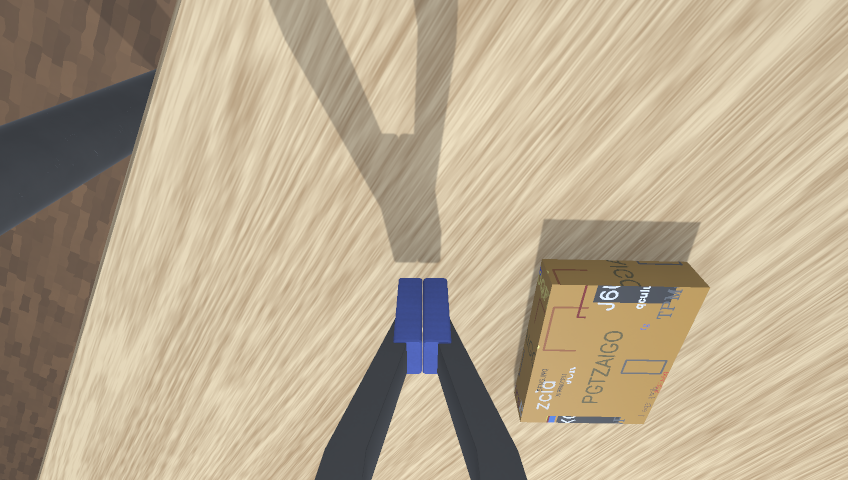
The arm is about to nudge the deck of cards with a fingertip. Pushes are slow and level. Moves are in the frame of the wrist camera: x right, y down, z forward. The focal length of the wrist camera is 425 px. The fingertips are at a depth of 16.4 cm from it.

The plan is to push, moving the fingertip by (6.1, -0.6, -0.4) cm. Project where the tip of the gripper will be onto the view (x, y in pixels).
(584, 279)

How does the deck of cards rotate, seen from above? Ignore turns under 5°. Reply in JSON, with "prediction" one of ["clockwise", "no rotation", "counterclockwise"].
{"prediction": "clockwise"}
